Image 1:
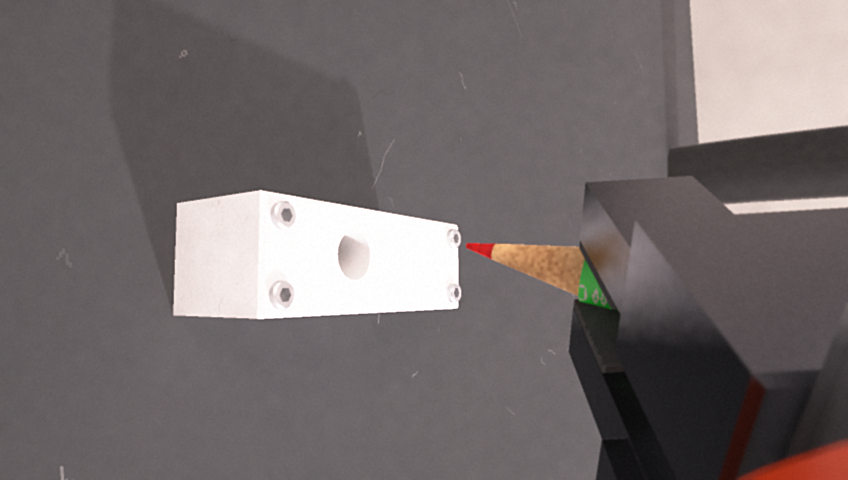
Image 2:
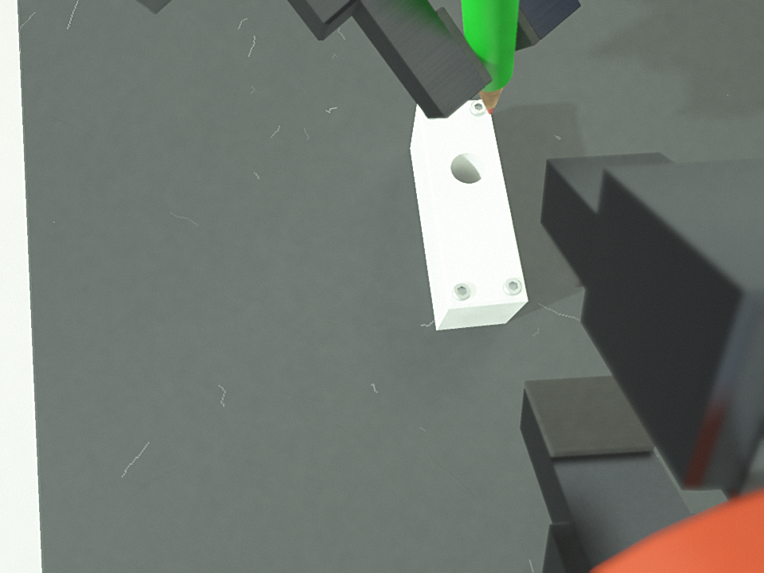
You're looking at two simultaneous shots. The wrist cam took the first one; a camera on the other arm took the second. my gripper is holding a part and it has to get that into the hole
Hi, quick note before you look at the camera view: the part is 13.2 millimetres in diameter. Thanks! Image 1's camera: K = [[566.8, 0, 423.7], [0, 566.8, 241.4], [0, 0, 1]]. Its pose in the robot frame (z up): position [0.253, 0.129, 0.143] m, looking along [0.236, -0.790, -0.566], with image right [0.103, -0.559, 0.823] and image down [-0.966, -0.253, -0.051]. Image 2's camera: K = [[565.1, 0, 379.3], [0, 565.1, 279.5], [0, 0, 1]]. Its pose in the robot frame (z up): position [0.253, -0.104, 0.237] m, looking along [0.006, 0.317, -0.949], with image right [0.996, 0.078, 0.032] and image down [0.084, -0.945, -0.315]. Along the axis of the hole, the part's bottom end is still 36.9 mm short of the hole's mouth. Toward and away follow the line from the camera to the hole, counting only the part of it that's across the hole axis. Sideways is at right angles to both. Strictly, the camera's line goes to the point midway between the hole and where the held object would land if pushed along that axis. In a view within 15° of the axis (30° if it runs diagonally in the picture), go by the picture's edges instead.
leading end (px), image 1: (466, 245)
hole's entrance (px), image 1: (354, 255)
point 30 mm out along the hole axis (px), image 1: (444, 251)
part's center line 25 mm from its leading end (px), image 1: (567, 268)
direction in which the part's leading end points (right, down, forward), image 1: [-0.88, -0.20, 0.44]
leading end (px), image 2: (490, 112)
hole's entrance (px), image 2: (467, 168)
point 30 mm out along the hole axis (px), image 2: (483, 125)
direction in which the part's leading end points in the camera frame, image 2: [0.19, 0.13, 0.97]
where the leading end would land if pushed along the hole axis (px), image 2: (470, 167)
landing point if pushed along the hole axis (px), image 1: (353, 251)
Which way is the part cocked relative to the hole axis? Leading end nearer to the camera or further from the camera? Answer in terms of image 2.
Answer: further
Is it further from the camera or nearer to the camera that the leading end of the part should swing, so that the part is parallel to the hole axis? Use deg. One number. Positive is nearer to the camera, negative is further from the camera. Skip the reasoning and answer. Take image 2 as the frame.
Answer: 14
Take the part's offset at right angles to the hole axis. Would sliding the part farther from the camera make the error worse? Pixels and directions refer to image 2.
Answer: Yes
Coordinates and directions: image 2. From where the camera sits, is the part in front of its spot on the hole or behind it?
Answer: behind
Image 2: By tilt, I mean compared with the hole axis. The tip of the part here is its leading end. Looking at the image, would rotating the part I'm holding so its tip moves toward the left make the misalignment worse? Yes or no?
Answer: No
